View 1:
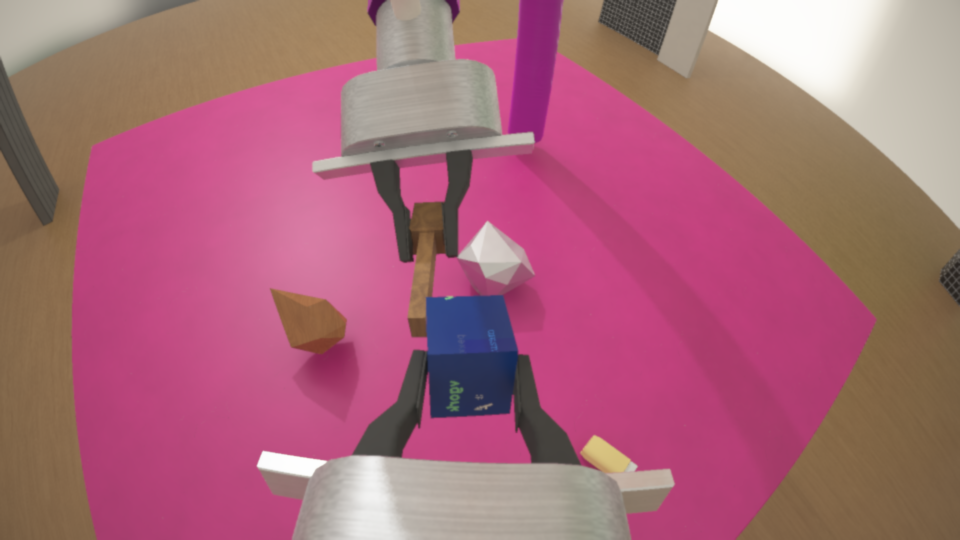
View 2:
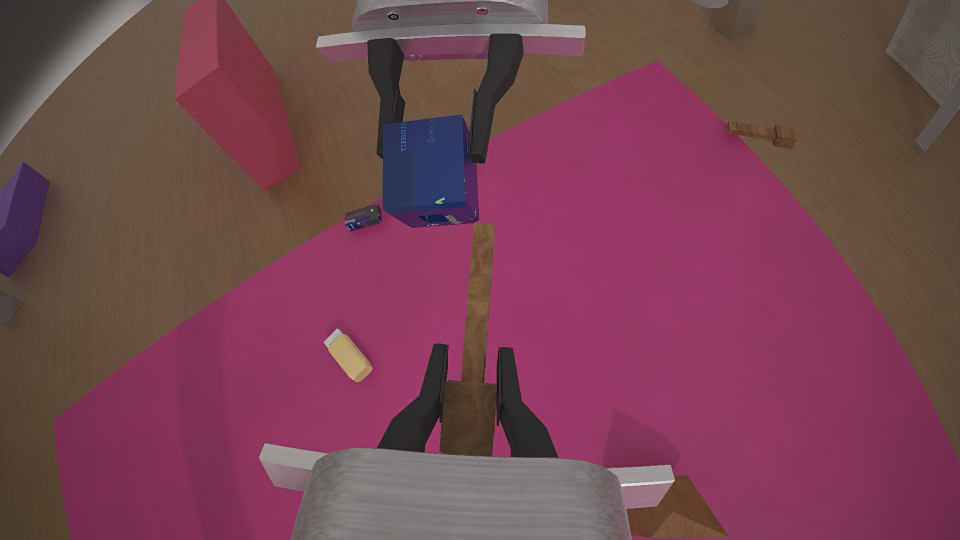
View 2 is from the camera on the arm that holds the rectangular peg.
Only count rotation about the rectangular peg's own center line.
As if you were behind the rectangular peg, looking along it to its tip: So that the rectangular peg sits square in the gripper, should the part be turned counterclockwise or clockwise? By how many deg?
Clockwise, 4°
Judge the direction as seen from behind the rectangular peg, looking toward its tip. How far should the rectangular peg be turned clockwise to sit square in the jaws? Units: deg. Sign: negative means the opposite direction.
+4
